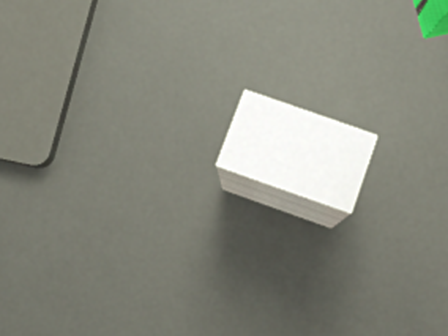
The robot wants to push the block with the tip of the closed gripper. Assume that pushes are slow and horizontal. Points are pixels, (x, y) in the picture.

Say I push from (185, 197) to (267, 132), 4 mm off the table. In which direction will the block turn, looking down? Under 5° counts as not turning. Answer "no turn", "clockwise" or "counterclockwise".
clockwise
